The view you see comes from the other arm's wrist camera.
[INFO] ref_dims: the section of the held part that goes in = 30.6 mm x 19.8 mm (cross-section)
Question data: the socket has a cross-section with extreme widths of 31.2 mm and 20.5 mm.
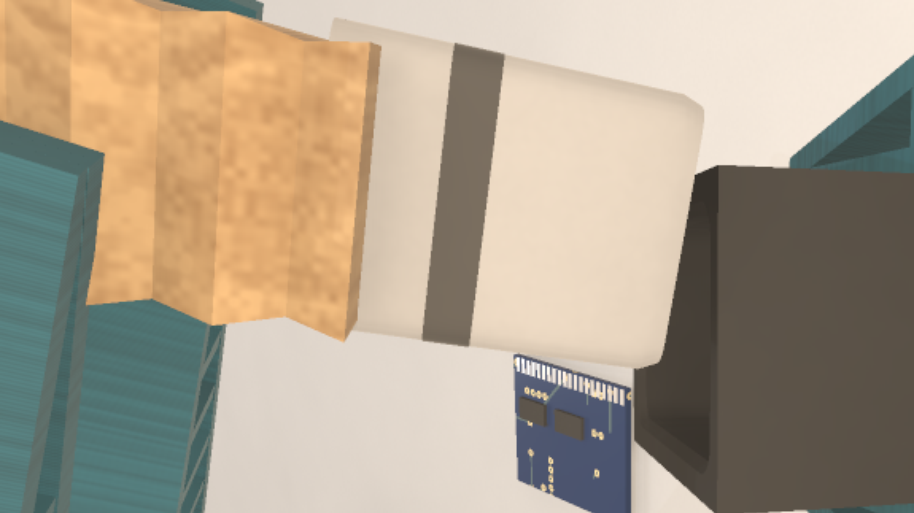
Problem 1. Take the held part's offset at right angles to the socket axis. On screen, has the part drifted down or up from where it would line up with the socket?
Up

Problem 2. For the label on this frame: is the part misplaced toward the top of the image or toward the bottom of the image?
Top

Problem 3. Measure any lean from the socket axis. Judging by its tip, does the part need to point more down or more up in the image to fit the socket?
up

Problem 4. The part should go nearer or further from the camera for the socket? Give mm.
Further, 7.8 mm.

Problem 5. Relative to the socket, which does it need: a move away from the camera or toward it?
away
